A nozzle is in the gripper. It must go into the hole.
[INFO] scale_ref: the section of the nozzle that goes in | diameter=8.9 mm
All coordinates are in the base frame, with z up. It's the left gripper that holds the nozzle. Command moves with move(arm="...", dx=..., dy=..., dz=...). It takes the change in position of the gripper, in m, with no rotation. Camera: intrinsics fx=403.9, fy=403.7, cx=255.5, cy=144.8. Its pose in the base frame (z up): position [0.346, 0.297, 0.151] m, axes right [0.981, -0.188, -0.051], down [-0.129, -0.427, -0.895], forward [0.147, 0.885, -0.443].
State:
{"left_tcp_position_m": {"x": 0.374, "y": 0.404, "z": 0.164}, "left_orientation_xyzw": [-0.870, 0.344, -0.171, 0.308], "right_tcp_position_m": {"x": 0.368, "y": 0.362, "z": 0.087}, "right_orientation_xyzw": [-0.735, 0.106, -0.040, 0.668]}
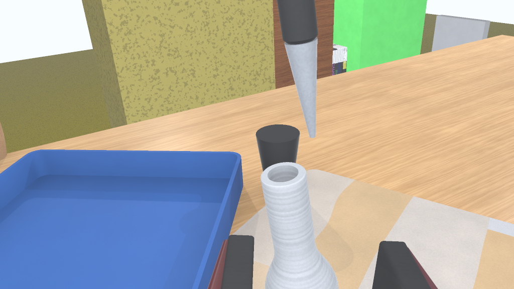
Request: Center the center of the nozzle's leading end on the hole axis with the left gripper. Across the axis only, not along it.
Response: move(arm="left", dx=-0.010, dy=0.001, dz=-0.001)
